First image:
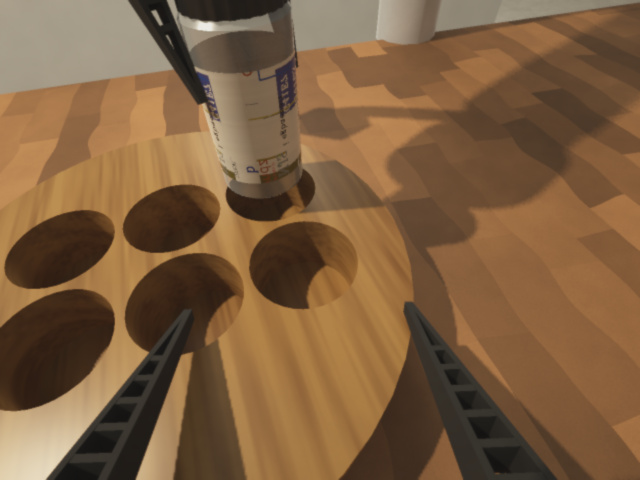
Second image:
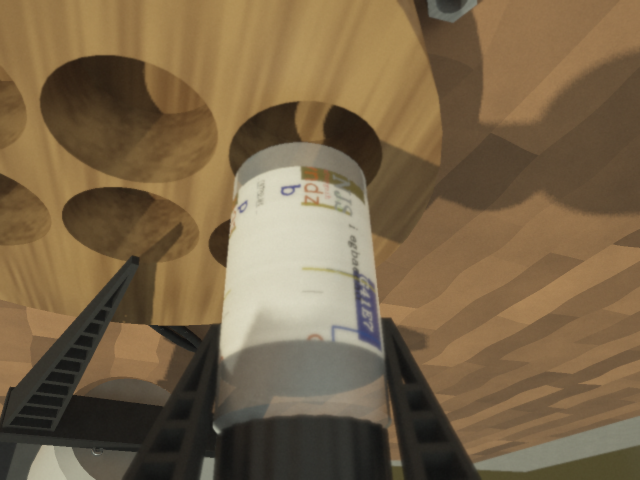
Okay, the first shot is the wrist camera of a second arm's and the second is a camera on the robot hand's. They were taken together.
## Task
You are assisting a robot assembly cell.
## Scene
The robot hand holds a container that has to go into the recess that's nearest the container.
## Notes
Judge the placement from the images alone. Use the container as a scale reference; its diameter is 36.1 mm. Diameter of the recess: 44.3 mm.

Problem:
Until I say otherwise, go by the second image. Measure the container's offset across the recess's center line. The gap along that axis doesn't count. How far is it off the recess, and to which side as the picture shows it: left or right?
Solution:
1.7 mm to the left

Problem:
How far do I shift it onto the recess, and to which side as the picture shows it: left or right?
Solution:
1.7 mm to the right

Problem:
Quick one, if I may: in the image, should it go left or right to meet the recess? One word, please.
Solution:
right
